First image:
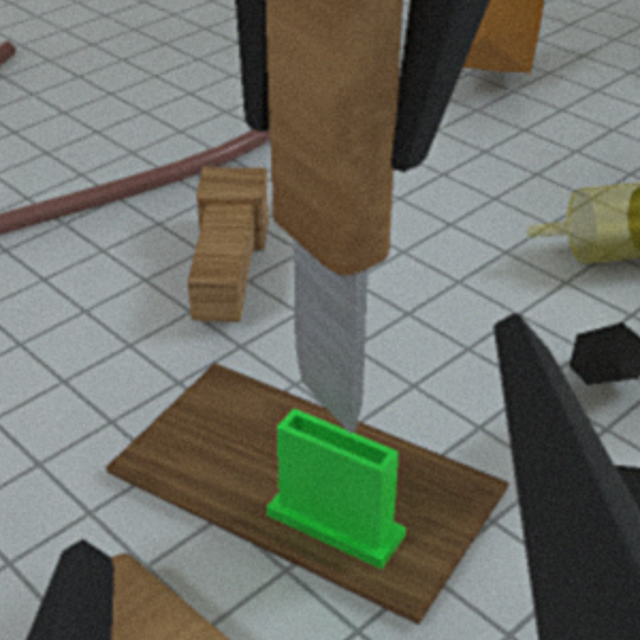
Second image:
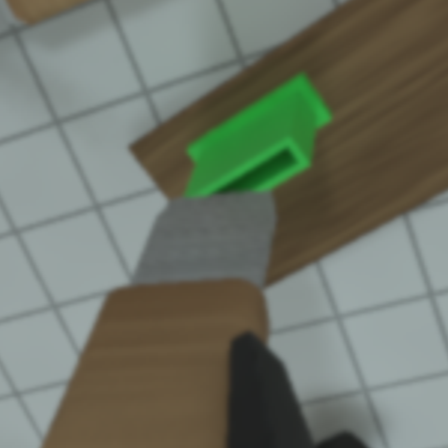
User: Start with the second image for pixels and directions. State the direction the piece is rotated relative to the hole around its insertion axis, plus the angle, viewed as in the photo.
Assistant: clockwise, 27°
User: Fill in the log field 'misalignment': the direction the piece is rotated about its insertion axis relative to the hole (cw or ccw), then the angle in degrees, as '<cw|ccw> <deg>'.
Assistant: cw 27
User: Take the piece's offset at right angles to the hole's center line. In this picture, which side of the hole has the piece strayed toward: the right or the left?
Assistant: It has strayed toward the left.
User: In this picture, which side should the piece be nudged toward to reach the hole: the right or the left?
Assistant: It should be nudged toward the right.
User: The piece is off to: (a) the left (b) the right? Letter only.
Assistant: a
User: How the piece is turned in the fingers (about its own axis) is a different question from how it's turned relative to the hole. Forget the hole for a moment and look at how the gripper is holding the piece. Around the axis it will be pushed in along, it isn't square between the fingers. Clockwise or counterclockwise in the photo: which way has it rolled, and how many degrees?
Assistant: clockwise, 27 degrees
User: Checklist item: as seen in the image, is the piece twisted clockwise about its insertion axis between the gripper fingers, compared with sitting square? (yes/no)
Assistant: Yes
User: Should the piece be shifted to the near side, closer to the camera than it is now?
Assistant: No
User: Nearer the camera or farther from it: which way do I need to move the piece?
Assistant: Farther from it.
